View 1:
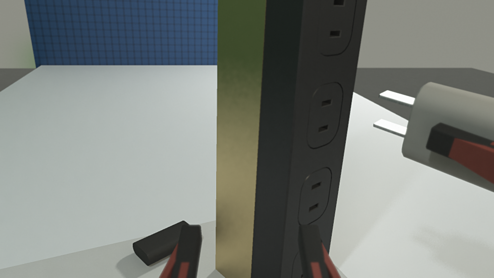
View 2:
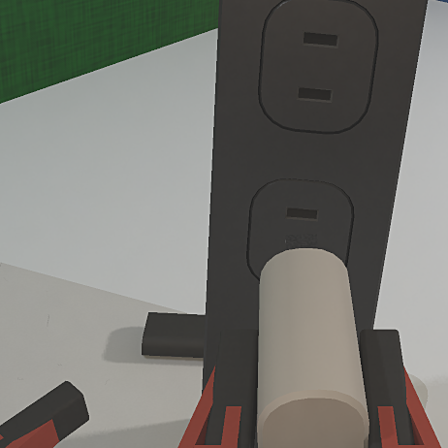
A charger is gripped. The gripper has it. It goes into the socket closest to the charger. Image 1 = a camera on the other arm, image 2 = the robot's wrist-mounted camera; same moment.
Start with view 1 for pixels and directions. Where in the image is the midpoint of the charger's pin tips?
[379, 108]
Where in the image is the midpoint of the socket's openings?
[325, 116]
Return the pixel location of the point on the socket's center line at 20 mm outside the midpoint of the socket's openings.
[362, 128]
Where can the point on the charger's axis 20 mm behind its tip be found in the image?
[428, 124]
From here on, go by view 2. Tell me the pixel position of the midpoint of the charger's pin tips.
[301, 261]
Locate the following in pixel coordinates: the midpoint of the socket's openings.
[299, 236]
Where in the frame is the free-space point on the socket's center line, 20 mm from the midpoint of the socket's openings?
[298, 284]
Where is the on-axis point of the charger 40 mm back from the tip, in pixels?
[310, 415]
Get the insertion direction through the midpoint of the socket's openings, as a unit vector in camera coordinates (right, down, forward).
[0.00, -0.44, 0.90]
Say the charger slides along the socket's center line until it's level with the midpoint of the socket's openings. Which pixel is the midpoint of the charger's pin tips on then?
[302, 199]
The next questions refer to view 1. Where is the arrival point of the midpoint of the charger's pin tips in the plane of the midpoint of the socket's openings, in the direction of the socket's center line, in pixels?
[327, 94]
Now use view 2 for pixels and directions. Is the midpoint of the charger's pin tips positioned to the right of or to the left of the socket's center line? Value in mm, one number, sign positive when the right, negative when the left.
0.5
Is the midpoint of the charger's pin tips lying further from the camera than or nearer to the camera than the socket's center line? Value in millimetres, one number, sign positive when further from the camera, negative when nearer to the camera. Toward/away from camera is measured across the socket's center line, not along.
-10.3
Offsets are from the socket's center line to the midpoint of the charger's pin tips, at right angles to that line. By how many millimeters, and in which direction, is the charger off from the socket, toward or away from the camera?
10.3 mm toward the camera
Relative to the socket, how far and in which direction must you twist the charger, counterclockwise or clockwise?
Twist it 6° clockwise.
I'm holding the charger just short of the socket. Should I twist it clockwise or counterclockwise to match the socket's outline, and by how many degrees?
Clockwise, 6 degrees.
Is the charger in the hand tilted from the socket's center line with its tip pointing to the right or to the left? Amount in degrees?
Left, 3°
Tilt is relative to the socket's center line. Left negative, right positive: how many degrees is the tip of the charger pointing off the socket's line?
-3°
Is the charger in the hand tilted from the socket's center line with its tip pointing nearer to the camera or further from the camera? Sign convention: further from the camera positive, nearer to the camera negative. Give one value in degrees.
-4
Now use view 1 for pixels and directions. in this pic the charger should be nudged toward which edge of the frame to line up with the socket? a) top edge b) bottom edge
b
